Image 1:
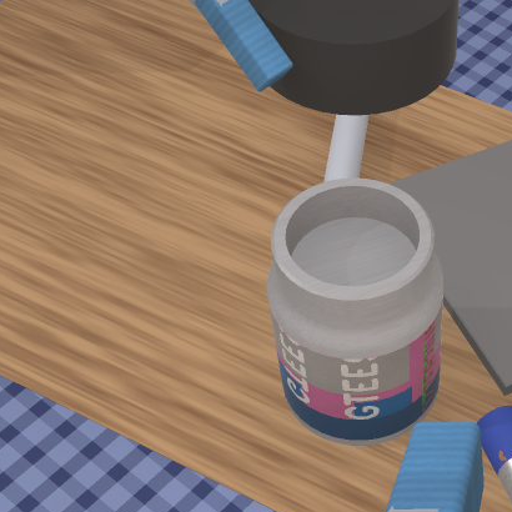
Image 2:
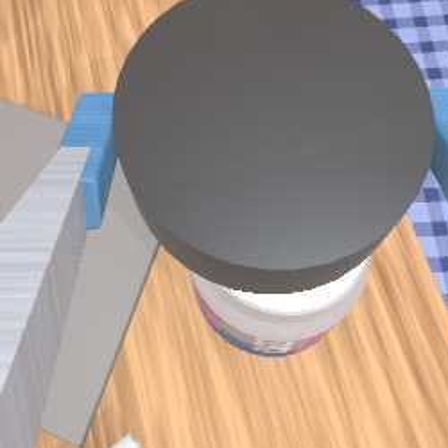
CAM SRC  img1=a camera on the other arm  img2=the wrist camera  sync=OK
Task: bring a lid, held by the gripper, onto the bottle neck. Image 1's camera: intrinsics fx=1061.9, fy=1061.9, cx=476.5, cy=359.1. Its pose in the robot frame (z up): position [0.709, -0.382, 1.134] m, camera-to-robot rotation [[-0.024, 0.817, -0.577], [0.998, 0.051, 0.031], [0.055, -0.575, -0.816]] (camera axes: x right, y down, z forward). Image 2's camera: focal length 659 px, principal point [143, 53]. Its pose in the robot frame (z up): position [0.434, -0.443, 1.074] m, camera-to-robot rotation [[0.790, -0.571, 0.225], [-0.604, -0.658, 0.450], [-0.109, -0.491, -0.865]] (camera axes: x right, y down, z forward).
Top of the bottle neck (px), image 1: [352, 234]
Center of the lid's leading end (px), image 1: [355, 46]
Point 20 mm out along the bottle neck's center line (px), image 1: [350, 190]
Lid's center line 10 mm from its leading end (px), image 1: [353, 16]
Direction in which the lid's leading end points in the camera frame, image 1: [-0.05, 0.57, 0.82]
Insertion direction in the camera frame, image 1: [-0.05, 0.57, 0.82]
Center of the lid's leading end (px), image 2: [261, 153]
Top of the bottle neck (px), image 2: [281, 220]
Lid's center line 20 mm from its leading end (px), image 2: [267, 113]
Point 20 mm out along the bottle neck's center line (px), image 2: [286, 200]
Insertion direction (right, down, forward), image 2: [0.11, 0.49, 0.86]
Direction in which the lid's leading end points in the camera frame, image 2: [0.11, 0.49, 0.86]
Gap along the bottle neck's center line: 66 mm
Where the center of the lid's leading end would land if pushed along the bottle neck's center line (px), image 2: [251, 234]
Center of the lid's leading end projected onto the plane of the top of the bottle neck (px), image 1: [363, 212]

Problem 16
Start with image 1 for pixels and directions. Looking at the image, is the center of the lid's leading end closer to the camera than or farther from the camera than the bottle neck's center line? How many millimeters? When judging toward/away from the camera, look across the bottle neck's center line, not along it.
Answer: Farther, 9 mm

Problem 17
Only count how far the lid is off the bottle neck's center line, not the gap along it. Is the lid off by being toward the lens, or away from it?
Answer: Away from the lens, 9 mm.

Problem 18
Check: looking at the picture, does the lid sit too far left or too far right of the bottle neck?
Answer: Too far right

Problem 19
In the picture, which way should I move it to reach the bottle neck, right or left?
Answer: left

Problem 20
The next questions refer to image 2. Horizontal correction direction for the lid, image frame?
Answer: right

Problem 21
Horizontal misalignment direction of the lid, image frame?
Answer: left
